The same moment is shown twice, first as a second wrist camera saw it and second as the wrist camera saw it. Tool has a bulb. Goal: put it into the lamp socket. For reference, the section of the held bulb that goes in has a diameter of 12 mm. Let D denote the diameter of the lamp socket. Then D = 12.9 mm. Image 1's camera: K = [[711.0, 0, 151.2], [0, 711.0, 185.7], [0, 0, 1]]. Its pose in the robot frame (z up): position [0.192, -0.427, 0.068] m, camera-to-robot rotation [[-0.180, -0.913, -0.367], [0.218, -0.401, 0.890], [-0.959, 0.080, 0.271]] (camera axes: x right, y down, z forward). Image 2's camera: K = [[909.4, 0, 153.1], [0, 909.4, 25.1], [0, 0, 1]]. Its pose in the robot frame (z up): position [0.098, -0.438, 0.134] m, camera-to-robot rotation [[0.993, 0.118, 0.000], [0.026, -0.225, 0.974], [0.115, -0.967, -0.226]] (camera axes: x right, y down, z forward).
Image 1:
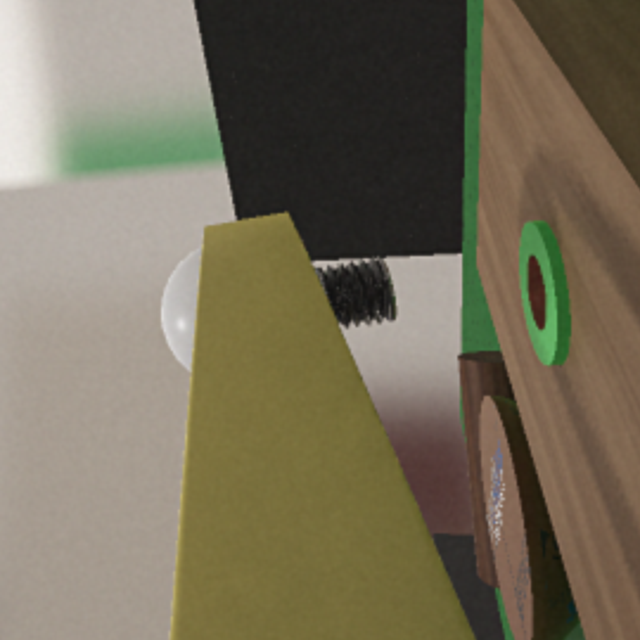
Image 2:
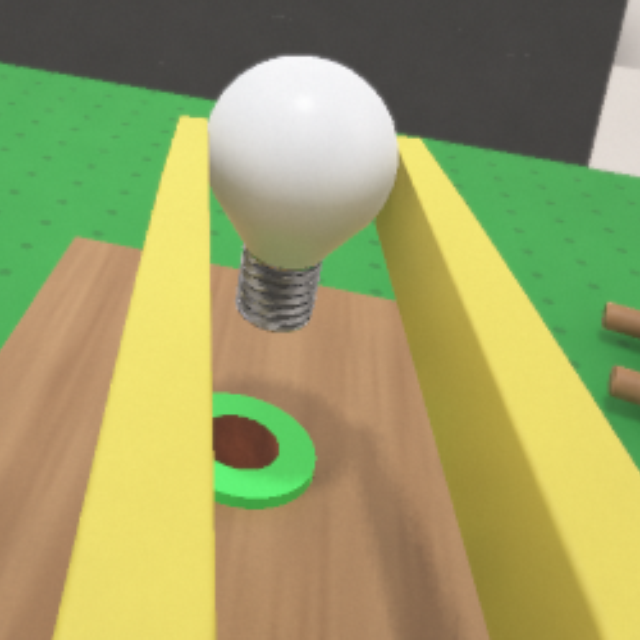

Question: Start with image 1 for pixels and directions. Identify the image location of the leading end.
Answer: [388, 288]
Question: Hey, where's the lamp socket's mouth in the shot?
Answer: [536, 292]
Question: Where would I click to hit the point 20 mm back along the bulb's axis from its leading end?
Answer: [275, 306]
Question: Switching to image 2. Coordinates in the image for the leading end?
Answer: [273, 307]
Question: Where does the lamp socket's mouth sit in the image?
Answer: [239, 441]
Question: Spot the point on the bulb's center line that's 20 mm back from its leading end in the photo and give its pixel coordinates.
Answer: [291, 196]
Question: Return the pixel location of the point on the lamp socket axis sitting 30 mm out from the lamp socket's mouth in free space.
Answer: [266, 269]
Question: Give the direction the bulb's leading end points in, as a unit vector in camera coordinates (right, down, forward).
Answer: [-0.08, 0.92, 0.39]
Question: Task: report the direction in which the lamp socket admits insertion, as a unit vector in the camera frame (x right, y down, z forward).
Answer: [-0.11, 0.97, 0.23]
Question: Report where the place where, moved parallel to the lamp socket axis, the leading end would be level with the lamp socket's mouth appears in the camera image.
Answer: [251, 443]
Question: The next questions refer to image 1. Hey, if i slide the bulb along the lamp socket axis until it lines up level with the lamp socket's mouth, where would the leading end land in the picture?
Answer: [537, 283]
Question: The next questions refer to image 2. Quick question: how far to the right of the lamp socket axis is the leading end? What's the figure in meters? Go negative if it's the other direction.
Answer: 0.002
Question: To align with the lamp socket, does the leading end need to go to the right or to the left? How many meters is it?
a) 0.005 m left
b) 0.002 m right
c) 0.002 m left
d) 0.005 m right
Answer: c
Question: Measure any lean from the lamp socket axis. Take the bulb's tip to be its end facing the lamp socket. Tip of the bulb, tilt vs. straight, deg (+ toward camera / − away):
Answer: -10.2°
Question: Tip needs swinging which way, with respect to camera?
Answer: Toward the camera.
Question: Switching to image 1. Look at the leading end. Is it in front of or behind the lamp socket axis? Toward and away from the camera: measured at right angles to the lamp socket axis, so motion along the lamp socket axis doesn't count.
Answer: In front
